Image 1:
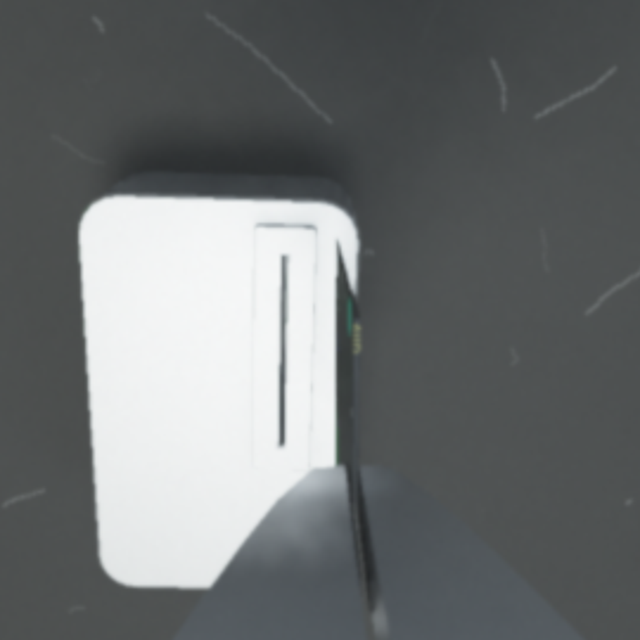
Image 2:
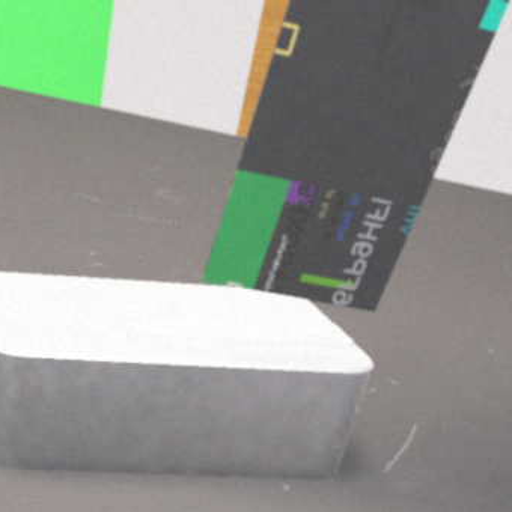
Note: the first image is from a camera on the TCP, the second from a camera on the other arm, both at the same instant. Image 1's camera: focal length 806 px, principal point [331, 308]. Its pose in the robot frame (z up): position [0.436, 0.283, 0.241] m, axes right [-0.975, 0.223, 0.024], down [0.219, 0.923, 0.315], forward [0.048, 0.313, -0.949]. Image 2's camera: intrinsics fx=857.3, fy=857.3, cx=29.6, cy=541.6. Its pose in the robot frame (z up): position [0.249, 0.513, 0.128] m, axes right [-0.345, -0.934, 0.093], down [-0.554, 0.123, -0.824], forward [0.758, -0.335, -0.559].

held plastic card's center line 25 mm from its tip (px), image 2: [323, 206]

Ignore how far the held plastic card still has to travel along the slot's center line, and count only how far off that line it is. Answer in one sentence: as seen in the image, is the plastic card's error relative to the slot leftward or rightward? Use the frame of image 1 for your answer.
Its error is rightward.

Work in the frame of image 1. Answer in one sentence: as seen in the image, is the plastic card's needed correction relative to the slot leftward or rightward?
Its needed correction is leftward.
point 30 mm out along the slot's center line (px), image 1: [278, 403]
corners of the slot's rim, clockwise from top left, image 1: [282, 259], [287, 259], [283, 443], [279, 443]
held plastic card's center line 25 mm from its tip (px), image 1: [339, 377]
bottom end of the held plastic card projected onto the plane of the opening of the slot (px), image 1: [334, 328]
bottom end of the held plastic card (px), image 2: [289, 296]

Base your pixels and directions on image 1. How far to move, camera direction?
7.7 mm away from the camera.

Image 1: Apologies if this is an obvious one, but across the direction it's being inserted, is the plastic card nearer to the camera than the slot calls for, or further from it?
nearer
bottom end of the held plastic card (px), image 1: [336, 347]
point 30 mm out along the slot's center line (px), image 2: [261, 225]
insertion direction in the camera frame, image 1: [-0.02, -0.32, 0.95]

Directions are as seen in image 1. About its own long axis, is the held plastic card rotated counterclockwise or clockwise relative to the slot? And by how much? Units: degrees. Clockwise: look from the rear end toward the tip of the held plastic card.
1.5° counterclockwise
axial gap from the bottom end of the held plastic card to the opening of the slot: 14.3 mm
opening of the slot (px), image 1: [283, 355]

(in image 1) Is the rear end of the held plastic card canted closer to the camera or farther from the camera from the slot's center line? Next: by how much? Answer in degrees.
6.3° closer

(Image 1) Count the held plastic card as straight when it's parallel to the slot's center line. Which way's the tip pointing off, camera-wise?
Away from the camera.
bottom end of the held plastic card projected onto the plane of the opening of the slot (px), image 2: [277, 344]
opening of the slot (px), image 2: [237, 326]

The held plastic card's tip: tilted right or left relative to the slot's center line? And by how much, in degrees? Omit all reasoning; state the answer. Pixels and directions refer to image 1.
0.0°

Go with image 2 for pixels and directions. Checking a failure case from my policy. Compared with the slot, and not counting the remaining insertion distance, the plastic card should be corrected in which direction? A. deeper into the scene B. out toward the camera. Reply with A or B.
A

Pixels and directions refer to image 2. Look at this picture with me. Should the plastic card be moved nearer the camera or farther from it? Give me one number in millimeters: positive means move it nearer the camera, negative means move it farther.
-9.3 mm
